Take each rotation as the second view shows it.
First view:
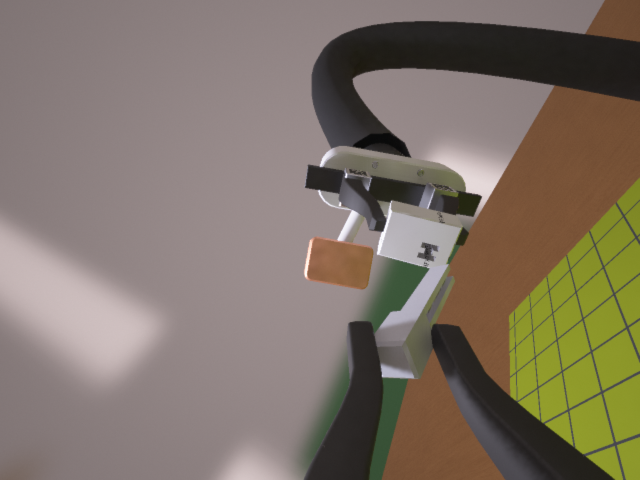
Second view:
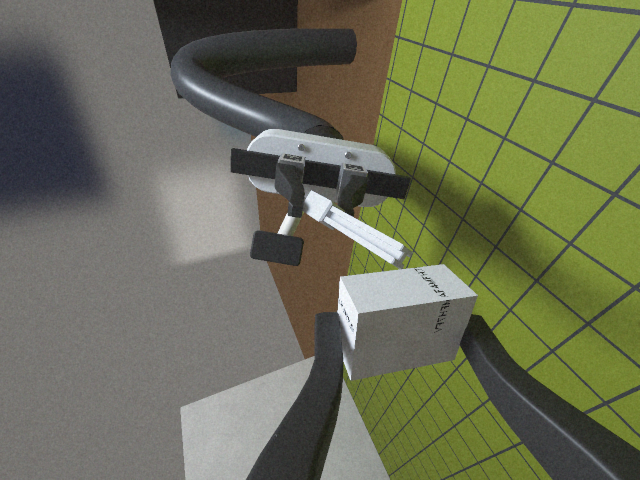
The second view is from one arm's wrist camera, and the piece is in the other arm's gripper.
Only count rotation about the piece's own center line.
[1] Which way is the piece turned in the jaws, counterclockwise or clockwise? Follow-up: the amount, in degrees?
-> clockwise, 29°

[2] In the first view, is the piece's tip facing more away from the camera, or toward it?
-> away
